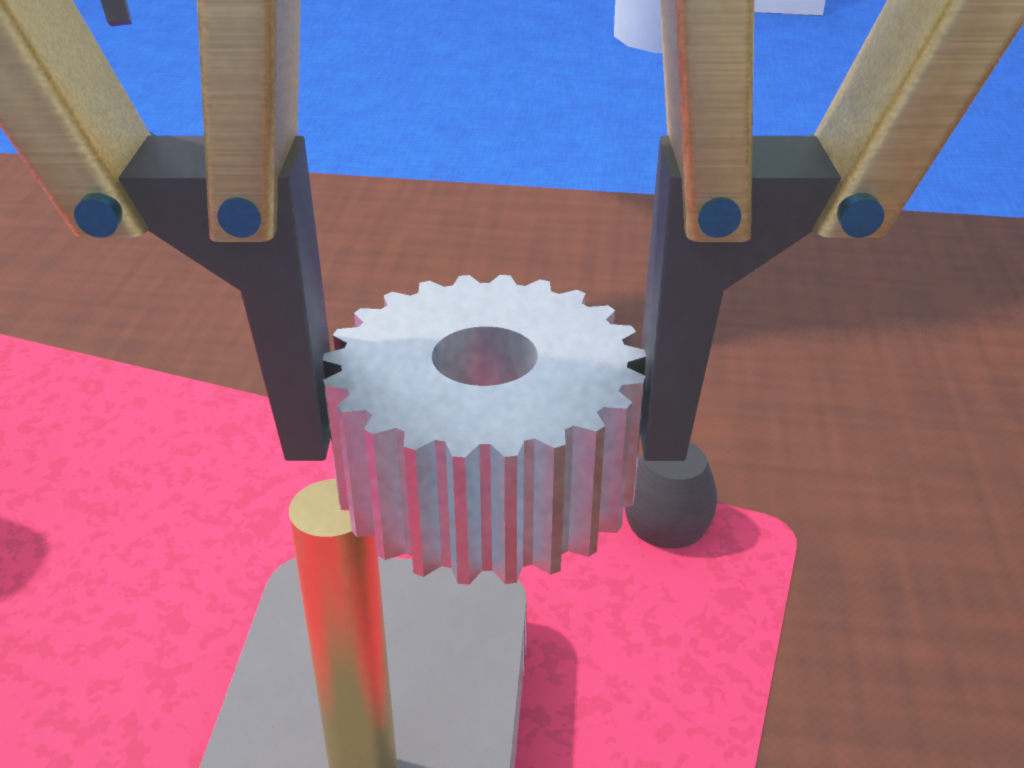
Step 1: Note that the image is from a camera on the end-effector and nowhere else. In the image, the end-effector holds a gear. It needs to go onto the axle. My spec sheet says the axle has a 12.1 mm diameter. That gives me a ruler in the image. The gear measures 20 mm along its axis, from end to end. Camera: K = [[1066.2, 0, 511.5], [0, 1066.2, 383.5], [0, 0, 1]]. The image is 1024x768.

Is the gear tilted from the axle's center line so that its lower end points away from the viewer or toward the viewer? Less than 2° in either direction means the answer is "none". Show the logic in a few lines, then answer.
Lower end at [486, 476]
20 mm back along its center line: [484, 355]
If it were straight, that would be at [486, 356]
The difference has a component of 1.5 px away from the viewer
At about 4.61 px/mm, that's 1.5 / 4.61 = 0.3 mm
Its top leans asin(0.3 / 20) = 1° that way, so its lower end points toward the viewer
Answer: none

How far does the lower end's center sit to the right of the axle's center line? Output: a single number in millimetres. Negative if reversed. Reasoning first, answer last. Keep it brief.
Lower end at [486, 476], axle at [331, 506]
Gap along the axis ≈ 9.1 mm
Pushed straight on, it lands at [487, 524]
Its miss has a component of 154.4 px to the right
Scale that way ≈ 7.02 px/mm
Offset = 154.4 / 7.02 = 22.0 mm
Answer: 22.0

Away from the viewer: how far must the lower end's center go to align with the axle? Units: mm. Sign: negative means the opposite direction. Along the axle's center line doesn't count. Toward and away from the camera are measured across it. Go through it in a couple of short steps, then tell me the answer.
Lower end at [486, 476], axle at [331, 506]
Gap along the axis ≈ 9.1 mm
Pushed straight on, it lands at [487, 524]
Its miss has a component of 29.7 px toward the viewer
Scale that way ≈ 4.83 px/mm
Offset = 29.7 / 4.83 = 6.1 mm
Answer: 6.1
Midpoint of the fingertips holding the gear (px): [485, 432]
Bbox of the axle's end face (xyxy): [289, 479, 373, 536]
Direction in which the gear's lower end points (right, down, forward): [0.00, 0.81, 0.58]
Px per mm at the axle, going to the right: 7.0
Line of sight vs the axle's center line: 48°
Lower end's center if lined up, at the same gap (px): [325, 458]
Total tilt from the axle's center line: 1°
